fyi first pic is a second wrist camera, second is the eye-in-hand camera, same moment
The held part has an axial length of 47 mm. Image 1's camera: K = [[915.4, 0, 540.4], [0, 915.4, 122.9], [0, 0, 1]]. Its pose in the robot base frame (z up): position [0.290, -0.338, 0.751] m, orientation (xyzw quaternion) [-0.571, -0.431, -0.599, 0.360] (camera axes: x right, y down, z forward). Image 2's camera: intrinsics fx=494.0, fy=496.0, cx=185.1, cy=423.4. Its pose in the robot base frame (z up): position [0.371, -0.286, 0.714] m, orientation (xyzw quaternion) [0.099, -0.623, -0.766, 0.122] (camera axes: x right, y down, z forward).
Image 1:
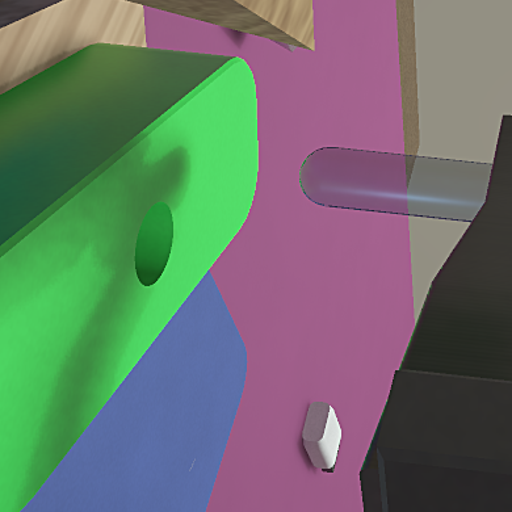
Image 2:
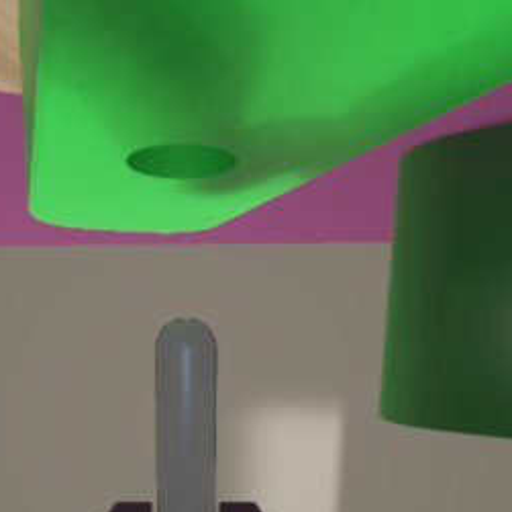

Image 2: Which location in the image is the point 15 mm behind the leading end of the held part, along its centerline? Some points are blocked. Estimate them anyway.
(185, 424)
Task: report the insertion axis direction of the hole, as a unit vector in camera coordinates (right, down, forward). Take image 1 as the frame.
[-0.99, -0.10, 0.02]
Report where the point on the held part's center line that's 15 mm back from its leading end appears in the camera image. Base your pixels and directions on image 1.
(403, 184)
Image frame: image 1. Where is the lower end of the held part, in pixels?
(301, 173)
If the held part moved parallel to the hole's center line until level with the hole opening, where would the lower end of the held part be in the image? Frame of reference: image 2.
(186, 200)
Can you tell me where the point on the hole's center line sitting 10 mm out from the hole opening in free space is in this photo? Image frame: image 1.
(229, 251)
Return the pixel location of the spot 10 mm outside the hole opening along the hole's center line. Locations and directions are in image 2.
(181, 266)
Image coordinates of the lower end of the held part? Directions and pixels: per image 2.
(186, 318)
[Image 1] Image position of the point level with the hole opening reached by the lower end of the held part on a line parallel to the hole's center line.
(198, 162)
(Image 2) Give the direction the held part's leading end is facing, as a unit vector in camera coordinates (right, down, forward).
[0.00, -0.98, -0.20]
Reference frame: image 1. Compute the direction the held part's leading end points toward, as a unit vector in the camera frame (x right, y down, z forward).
[-0.99, -0.10, 0.02]
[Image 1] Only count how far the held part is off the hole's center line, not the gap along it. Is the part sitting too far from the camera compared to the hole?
Yes
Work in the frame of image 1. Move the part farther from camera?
No
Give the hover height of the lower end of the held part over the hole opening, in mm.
15 mm
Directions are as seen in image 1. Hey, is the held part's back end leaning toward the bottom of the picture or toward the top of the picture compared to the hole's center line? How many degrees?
0°
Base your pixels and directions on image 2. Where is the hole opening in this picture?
(181, 163)
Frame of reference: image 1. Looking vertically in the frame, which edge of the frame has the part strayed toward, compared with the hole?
The top edge
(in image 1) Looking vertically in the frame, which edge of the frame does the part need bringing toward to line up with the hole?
The bottom edge
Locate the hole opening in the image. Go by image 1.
(155, 243)
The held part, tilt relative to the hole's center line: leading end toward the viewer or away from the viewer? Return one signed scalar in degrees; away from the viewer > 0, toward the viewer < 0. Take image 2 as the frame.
0
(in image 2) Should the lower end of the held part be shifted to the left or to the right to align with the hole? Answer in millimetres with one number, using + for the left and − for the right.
1
